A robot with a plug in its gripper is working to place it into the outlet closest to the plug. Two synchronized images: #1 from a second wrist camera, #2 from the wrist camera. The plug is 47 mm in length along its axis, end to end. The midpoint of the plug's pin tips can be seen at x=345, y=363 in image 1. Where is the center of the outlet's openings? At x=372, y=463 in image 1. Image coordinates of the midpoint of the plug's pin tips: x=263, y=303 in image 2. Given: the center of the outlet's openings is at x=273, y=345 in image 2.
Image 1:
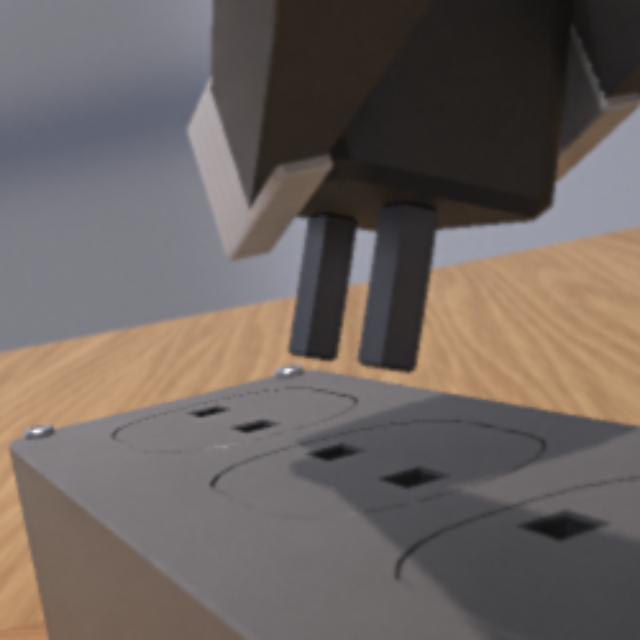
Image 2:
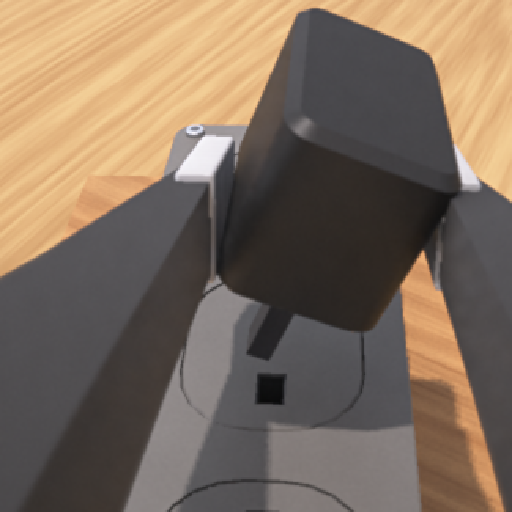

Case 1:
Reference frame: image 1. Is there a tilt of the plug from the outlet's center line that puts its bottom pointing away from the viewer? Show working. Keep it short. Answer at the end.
If it were straight, the plug would be seen about 82° from end-on
It's seen about 90° from end-on
Its rear end leans 90 - 82 = 8° away from the viewer, so its bottom points toward the viewer
=> No
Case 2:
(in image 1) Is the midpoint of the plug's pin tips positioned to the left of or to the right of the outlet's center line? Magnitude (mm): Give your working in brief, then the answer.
Bottom at x=345, y=363, outlet at x=372, y=463
Gap along the axis ≈ 12.0 mm
Pushed straight in, it lands at x=364, y=469
Its miss has a component of 8.8 px to the left
Scale that way ≈ 8.88 px/mm
Offset = 8.8 / 8.88 = 1.0 mm
=> Left, 1.0 mm
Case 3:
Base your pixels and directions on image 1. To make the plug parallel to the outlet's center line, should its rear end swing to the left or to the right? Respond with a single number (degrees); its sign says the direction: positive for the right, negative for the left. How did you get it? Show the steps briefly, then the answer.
Bottom at x=345, y=363
30 mm back along its center line: x=383, y=95
If it were straight, that would be at x=291, y=94
The difference has a component of 91.2 px to the right
At about 8.96 px/mm, that's 91.2 / 8.96 = 10.2 mm
Its rear end leans asin(10.2 / 30) = 20° that way, so its bottom points to the left
=> -20
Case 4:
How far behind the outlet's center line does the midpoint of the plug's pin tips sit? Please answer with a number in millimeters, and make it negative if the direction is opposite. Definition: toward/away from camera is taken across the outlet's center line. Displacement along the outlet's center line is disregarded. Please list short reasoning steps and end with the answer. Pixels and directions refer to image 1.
Image 1: bottom at x=345, y=363, outlet at x=372, y=463
Image 2: bottom at x=263, y=303, outlet at x=273, y=345
Let g be the gap along the axis, d the offset away from image 1's camera, and s the offset to the right in image 1
s ≈ -1.0 mm
In image 1 it looks 11.3 mm out along the axis: 0.98 g + 0.21 d = 11.3
In image 2 it looks 7.5 mm out along the axis: 0.71 g + 0.63 d - 0.3 s = 7.5
Solving: g = 12.0 mm, d = -2.1 mm
=> -2.1
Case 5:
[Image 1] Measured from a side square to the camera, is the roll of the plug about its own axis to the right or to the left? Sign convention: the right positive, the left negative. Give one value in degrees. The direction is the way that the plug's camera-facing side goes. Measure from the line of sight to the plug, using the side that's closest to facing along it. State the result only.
22
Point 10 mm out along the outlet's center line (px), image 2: x=273, y=306
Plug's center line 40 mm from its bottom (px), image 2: x=356, y=119
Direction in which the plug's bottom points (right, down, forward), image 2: [-0.38, 0.75, 0.54]
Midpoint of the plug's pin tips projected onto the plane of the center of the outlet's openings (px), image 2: x=264, y=351
